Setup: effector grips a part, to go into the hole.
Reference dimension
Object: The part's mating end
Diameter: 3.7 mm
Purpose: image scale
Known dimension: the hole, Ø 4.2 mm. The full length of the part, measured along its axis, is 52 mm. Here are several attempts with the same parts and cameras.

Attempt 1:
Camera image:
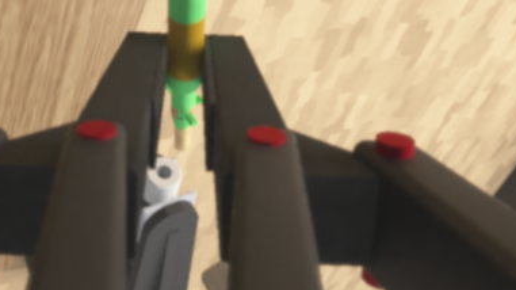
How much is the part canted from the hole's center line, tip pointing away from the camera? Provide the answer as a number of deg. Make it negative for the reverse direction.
3

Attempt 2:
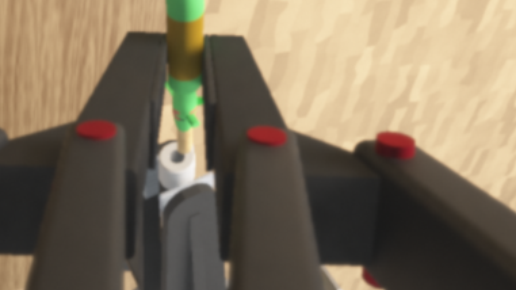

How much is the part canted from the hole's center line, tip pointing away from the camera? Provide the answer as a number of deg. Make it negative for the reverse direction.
-2
